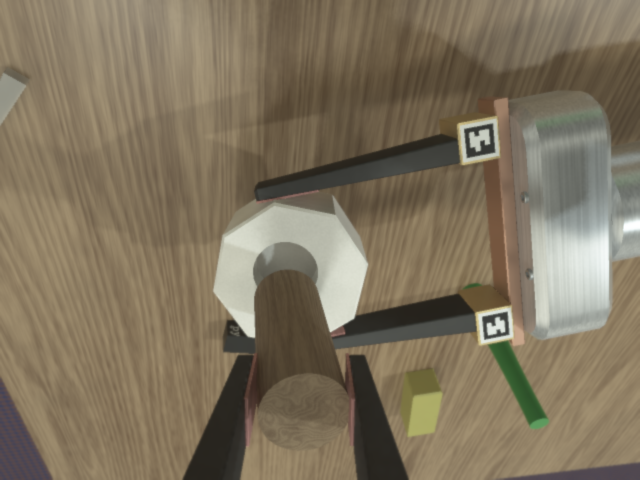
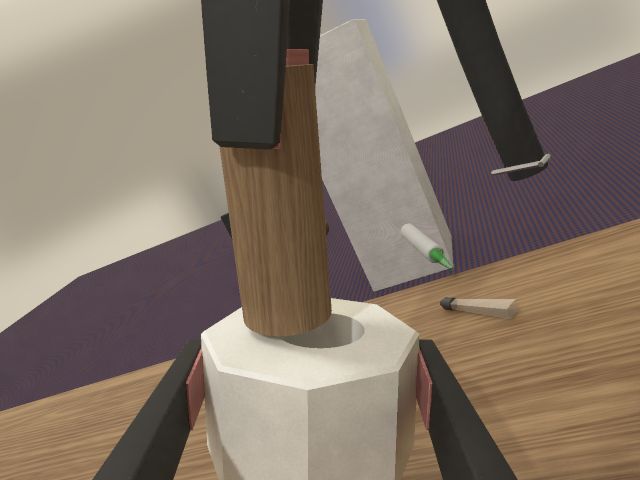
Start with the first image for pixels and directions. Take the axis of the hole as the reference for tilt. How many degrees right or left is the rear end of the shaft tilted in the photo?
7° right.

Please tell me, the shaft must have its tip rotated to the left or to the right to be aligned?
To the right.

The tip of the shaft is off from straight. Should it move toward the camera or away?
away

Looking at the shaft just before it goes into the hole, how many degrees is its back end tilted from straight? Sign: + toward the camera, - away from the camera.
-2°

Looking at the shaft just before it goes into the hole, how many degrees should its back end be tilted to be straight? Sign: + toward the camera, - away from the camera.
+2°

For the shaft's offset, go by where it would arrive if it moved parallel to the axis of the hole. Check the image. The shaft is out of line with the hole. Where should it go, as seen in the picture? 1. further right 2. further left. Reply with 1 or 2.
2

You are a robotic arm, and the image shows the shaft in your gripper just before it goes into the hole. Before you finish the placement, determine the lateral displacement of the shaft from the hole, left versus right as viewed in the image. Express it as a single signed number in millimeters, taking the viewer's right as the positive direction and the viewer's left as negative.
+1.8 mm

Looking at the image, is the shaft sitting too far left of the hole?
No

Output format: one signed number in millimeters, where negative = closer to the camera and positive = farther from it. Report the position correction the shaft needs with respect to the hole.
-9.9

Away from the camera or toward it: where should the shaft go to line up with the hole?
Toward it

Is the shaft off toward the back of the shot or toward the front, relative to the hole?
Toward the back
